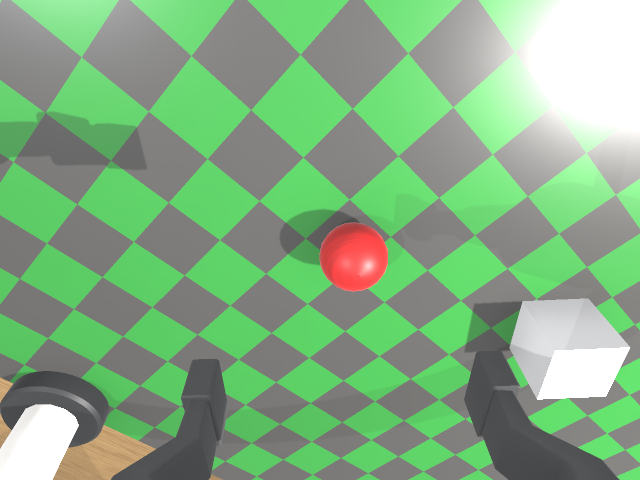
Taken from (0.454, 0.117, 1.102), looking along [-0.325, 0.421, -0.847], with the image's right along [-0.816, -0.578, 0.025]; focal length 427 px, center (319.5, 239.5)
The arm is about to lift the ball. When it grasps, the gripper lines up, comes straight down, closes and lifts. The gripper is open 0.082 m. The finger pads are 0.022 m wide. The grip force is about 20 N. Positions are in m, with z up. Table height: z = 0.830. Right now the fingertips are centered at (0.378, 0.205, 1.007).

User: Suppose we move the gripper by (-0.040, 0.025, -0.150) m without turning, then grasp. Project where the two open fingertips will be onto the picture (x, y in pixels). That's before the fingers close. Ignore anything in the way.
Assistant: (294, 247) and (413, 244)

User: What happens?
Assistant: It's held firmly, and lifts cleanly.
